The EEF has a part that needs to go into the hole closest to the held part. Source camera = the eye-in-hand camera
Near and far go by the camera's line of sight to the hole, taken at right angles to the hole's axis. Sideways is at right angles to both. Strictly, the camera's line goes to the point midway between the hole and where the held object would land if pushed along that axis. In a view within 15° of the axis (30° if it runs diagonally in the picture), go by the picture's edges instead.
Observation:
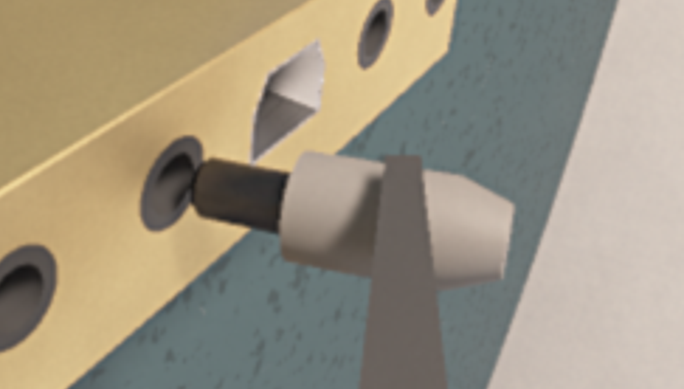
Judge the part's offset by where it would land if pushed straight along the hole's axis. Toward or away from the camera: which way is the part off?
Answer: Away from the camera
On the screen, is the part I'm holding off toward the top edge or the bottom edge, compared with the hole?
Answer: top
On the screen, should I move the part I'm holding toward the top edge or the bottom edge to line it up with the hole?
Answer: bottom
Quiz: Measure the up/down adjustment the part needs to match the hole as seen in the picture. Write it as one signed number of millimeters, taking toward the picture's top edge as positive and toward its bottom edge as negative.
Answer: -1.3 mm
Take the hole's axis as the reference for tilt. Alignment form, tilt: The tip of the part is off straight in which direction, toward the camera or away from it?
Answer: The tip is off straight by 6° toward the camera.
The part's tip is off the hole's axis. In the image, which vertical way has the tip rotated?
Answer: Down
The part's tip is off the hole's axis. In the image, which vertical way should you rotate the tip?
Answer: Up
